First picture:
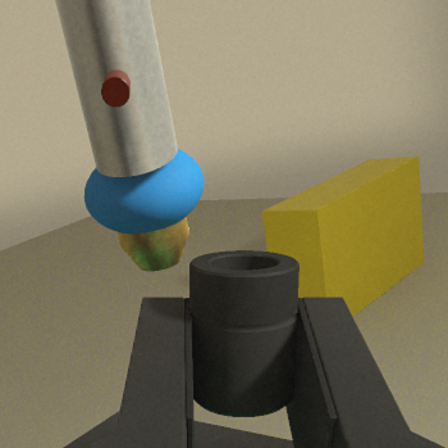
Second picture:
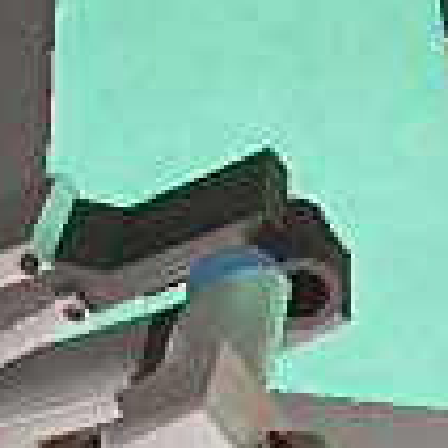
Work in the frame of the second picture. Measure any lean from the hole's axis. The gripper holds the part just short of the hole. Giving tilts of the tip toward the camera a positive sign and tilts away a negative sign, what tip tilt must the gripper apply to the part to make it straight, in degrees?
+6°
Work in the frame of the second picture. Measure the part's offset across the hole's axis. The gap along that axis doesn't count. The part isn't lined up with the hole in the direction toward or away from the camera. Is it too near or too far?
Too near
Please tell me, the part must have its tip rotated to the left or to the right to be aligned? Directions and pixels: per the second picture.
To the left.
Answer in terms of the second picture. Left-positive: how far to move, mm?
-8.9 mm
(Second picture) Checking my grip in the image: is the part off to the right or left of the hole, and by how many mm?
Left, 8.9 mm
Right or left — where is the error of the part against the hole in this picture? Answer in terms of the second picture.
Left
